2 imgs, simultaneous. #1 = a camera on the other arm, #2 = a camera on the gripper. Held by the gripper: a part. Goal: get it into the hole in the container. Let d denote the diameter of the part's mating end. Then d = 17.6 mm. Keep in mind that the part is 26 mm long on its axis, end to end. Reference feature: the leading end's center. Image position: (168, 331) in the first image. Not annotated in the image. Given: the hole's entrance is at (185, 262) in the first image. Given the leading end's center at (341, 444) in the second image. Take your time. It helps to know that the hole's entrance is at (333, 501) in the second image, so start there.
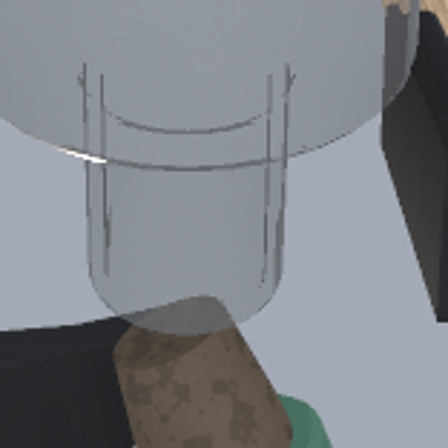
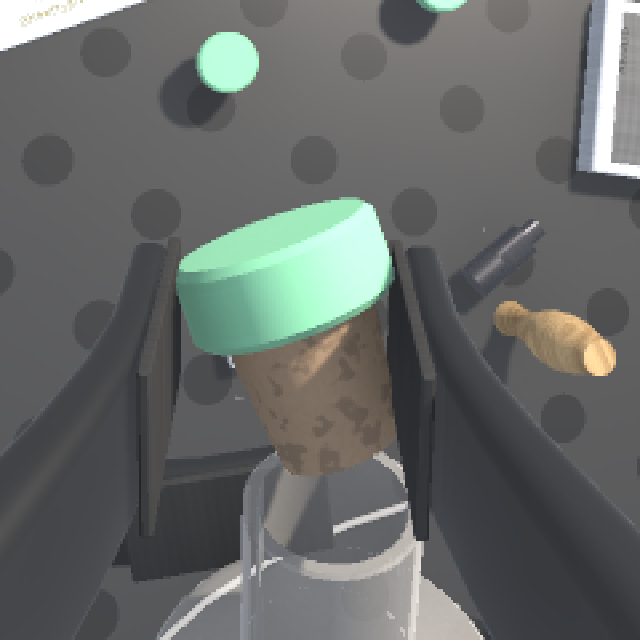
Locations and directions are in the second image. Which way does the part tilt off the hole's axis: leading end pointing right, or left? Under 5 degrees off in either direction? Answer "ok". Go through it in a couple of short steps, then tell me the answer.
Leading end at (341, 444)
20 mm back along its center line: (286, 279)
If it were straight, that would be at (349, 298)
The difference has a component of 65.9 px left
At about 8.87 px/mm, that's 65.9 / 8.87 = 7.4 mm
Its tail end leans asin(7.4 / 20) = 22° that way, so its leading end points right
Final answer: Right

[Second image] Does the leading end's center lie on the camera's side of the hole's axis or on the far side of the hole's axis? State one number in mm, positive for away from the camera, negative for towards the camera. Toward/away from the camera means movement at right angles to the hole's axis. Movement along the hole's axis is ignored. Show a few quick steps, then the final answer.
The second image: leading end at (341, 444), hole at (333, 501)
The first image: leading end at (168, 331), hole at (185, 262)
Let g be the gap along the axis, d the offset away from the second image's camera, and s the offset to the right in the second image
s ≈ 0.6 mm
In the second image it looks 6.1 mm out along the axis: 0.71 g + 0.7 d = 6.1
In the first image it looks -1.9 mm across the axis (right is positive): 0.98 d - 0.21 s = -1.9
Solving: g = 10.4 mm, d = -1.8 mm
Final answer: -1.8

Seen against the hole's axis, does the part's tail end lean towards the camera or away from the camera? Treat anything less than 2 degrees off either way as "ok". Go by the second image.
Away
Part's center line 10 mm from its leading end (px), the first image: (201, 409)
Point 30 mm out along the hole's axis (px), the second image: (344, 290)
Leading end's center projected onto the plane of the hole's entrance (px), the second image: (338, 514)
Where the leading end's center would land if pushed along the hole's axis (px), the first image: (168, 260)
